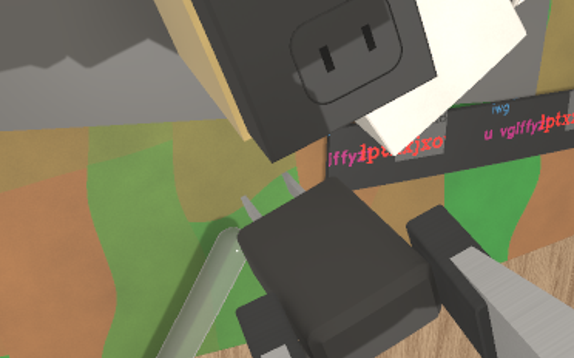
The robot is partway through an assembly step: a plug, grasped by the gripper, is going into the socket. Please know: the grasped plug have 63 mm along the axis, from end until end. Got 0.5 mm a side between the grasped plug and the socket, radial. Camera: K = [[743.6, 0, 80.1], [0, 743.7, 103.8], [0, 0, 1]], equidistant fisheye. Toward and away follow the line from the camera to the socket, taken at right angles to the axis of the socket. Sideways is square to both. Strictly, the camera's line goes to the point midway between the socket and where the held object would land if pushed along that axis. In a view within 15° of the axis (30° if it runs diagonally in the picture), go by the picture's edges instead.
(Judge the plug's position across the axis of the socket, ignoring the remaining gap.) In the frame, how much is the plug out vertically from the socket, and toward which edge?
41.8 mm, toward the bottom edge
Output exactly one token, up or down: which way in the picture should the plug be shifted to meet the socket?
up
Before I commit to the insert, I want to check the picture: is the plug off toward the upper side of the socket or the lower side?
It's off toward the lower side in the picture.
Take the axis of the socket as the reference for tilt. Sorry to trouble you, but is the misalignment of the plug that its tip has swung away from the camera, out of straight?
No
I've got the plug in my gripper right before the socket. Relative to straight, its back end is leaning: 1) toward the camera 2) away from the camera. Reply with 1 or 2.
2
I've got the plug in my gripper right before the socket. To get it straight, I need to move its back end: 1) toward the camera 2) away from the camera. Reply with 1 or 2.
1
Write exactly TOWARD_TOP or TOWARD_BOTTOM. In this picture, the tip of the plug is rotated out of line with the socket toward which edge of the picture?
TOWARD_BOTTOM
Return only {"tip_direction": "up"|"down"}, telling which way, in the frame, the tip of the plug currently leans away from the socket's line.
{"tip_direction": "down"}
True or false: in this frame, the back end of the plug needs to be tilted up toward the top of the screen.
False
